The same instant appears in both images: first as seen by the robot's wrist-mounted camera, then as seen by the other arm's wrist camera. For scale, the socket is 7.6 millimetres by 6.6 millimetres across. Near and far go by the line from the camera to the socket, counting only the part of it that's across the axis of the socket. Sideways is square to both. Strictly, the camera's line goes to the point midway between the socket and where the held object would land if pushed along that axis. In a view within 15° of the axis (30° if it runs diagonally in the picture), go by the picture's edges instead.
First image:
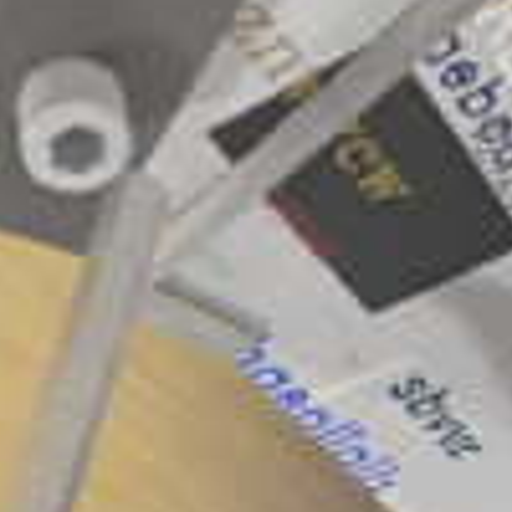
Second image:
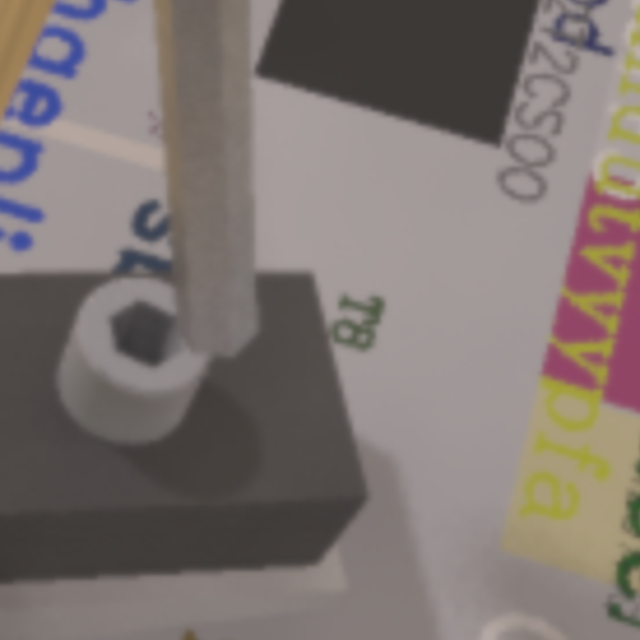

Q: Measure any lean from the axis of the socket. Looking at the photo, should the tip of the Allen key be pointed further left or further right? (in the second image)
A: It should be pointed further left.
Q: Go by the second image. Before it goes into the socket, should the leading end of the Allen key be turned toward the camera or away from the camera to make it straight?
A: away
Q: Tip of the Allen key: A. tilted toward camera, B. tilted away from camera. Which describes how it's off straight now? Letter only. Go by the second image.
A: A
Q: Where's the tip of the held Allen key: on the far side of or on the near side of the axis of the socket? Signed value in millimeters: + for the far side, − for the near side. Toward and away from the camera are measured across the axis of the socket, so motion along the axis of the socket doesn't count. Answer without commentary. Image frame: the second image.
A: -3
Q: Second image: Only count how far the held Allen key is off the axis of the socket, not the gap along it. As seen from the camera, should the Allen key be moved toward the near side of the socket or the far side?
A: far
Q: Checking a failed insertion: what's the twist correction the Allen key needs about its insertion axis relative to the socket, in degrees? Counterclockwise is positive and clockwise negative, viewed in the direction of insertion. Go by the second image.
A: -11°
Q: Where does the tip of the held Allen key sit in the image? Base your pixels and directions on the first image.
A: (142, 188)
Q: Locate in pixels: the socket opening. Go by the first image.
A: (78, 149)
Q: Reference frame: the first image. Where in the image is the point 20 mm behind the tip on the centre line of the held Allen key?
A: (98, 324)
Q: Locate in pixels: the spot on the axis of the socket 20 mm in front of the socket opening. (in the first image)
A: (96, 264)
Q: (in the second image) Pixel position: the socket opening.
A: (146, 333)
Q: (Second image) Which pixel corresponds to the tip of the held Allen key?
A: (216, 334)
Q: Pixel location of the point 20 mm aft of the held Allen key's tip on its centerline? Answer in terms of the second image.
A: (208, 151)
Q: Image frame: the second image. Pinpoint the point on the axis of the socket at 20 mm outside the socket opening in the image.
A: (204, 202)
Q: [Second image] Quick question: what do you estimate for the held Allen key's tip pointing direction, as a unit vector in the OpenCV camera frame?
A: [0.08, 0.65, 0.75]
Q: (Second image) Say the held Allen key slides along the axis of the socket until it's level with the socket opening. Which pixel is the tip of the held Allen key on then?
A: (191, 384)
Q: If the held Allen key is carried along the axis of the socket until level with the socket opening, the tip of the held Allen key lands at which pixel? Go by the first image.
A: (132, 142)
